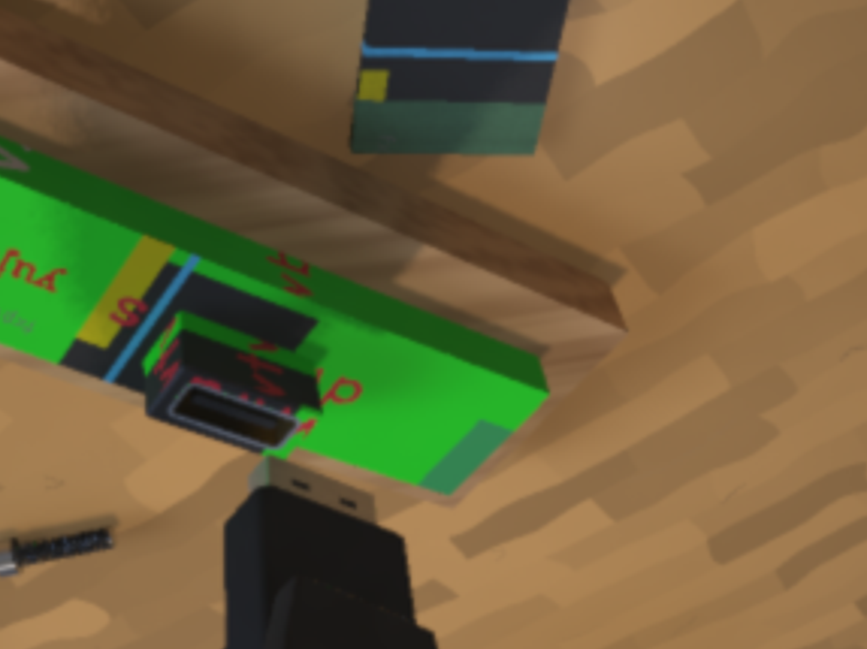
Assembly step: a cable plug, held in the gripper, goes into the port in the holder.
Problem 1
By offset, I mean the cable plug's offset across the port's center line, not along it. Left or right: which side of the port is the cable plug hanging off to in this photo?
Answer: right
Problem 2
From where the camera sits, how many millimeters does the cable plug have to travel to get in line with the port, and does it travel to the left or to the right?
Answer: 7.8 mm, to the left
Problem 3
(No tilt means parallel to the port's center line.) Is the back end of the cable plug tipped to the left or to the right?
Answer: left
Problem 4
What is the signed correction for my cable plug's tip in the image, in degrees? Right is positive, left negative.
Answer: -3°
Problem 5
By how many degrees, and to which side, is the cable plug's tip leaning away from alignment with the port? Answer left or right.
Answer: 3 degrees, right
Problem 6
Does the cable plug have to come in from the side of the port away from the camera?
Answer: No
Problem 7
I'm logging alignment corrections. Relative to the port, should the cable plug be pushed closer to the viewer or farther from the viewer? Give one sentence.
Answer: It should be pushed farther from the viewer.
